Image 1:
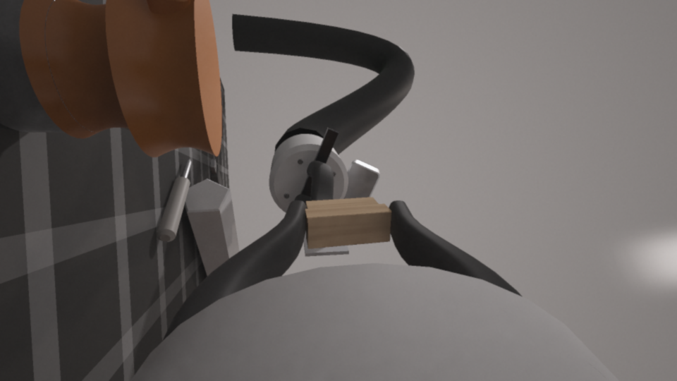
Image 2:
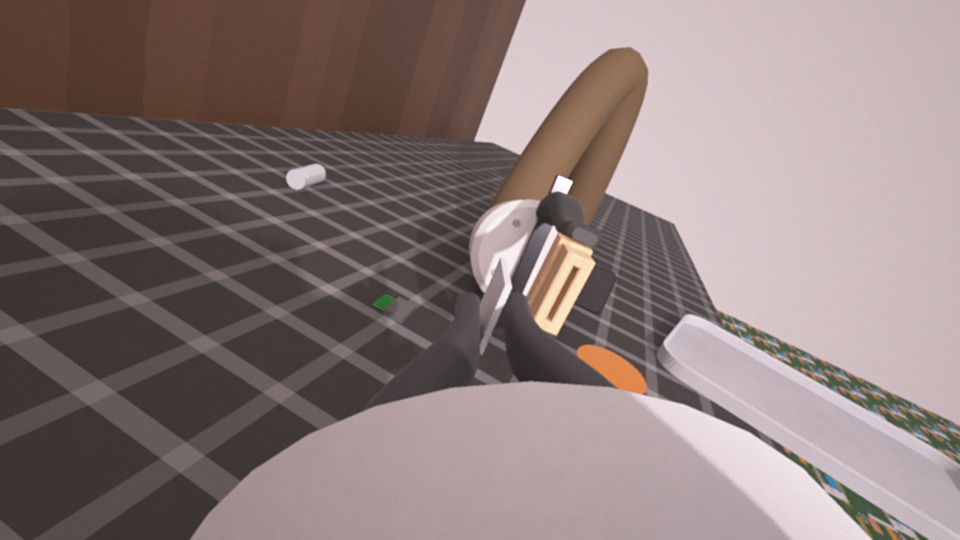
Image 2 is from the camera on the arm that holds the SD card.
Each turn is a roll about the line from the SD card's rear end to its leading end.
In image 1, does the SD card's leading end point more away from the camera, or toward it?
Toward
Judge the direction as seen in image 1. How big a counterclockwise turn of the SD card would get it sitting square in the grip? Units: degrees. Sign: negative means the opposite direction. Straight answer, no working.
-21
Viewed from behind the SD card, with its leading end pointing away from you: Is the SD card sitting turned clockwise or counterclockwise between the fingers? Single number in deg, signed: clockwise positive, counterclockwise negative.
21
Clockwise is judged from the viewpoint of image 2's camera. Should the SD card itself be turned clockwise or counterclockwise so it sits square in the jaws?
Counterclockwise
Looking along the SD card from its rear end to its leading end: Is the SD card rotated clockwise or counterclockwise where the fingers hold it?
Clockwise
